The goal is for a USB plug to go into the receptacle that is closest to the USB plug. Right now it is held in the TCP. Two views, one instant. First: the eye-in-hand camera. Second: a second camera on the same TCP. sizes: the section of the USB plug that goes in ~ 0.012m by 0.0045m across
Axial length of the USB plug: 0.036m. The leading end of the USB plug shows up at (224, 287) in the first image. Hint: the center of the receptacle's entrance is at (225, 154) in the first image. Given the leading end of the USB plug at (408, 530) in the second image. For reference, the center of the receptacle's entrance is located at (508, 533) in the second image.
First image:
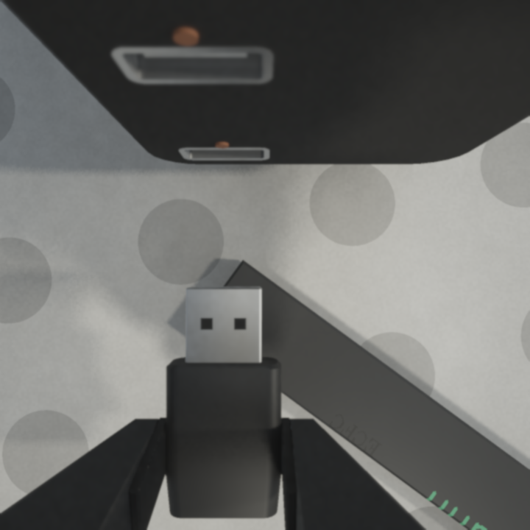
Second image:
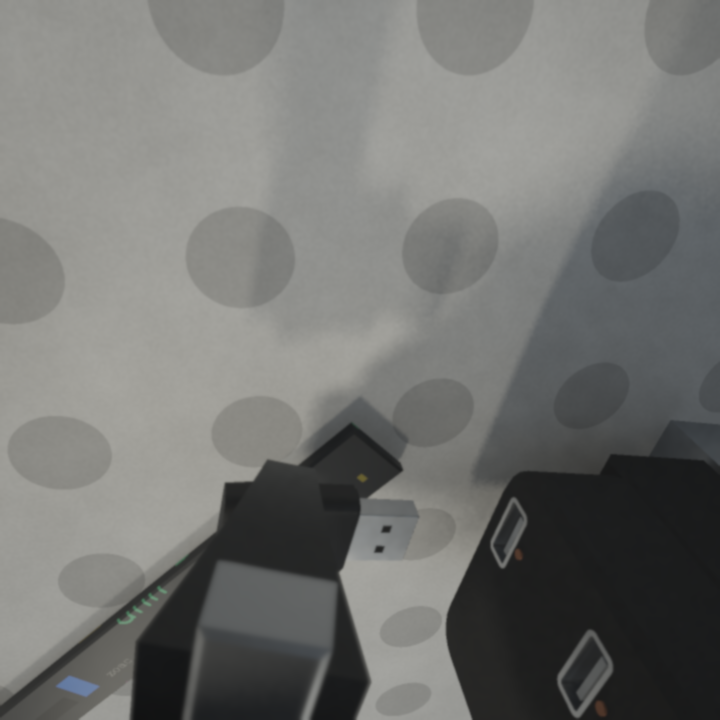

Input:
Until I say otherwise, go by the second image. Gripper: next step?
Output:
It's lined up and straight, so slide it straight in.
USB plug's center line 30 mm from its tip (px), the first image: (224, 472)
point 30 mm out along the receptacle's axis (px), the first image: (225, 337)
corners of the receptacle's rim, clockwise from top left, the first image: (183, 149), (264, 149), (264, 158), (189, 158)
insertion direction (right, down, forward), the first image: [0.00, -1.00, 0.02]
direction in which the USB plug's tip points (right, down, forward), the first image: [0.00, -1.00, 0.02]
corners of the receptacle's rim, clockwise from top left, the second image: (513, 500), (525, 519), (502, 565), (492, 544)
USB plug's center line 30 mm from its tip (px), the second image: (250, 527)
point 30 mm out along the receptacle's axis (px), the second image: (367, 530)
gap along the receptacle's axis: 21.9 mm
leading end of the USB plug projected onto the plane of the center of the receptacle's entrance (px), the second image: (508, 532)
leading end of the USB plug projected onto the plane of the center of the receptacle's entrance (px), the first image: (224, 154)
